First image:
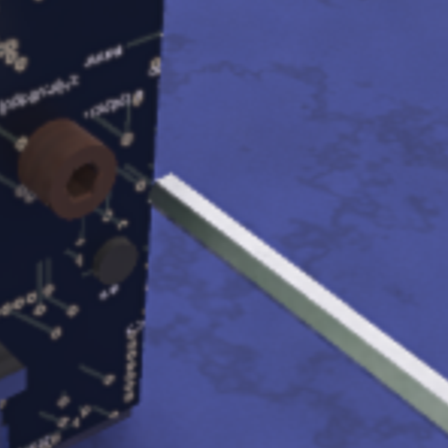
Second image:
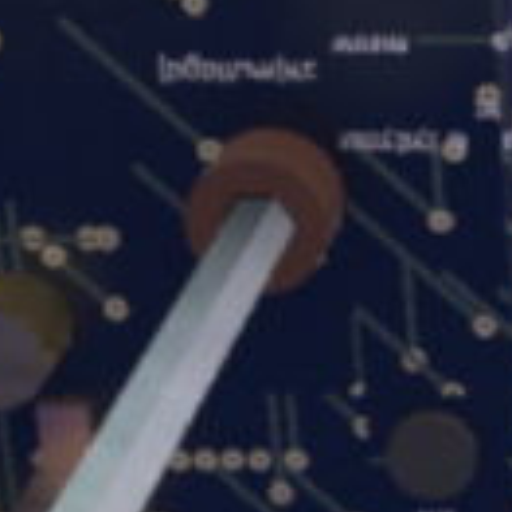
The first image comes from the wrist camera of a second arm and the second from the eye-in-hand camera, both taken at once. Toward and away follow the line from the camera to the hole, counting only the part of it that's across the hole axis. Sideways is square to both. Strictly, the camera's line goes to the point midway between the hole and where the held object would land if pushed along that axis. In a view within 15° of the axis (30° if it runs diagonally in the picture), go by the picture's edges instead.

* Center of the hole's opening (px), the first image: (83, 182)
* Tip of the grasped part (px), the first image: (161, 190)
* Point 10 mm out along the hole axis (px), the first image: (148, 234)
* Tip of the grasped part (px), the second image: (261, 225)
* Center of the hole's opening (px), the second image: (256, 226)
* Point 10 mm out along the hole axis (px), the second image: (219, 290)
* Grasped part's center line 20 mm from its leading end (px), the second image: (178, 369)
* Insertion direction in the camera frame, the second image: [0.00, -0.43, 0.90]
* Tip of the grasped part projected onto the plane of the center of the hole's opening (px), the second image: (291, 172)
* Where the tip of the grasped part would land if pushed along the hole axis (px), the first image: (103, 146)
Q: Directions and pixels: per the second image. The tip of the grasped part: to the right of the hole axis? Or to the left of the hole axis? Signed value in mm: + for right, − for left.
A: 0
